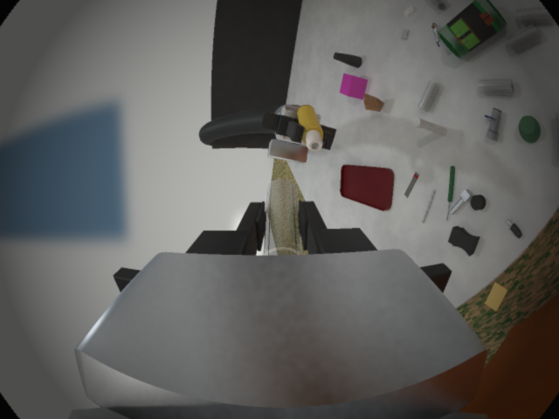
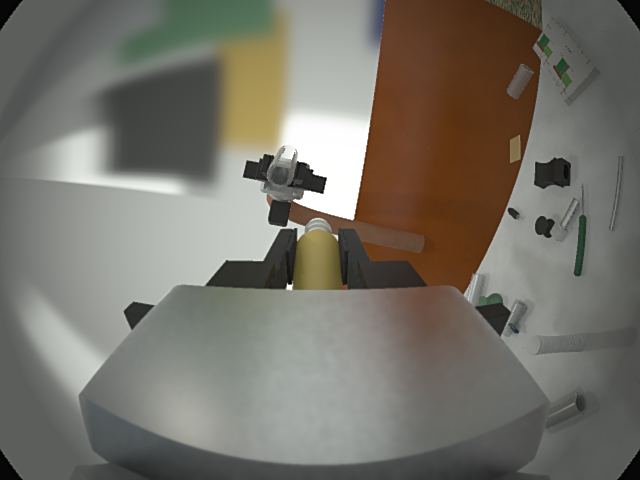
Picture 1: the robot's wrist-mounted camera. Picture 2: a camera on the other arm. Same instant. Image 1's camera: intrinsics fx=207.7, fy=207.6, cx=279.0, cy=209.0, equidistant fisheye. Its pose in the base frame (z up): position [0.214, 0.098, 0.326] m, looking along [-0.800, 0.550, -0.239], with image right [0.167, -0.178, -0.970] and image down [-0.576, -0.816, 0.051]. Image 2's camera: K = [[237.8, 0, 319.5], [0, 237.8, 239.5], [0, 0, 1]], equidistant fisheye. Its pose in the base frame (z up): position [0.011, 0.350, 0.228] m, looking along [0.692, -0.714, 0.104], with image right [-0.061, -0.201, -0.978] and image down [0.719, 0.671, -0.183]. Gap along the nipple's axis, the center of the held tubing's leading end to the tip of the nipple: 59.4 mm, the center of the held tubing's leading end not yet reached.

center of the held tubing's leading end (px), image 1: [281, 189]
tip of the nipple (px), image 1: [315, 146]
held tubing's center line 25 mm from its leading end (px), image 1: [282, 216]
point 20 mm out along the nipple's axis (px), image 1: [318, 158]
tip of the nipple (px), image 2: [318, 226]
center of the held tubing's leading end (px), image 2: [279, 175]
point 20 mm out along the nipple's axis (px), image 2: [318, 209]
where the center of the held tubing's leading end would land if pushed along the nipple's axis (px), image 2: [265, 215]
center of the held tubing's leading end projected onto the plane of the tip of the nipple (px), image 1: [281, 146]
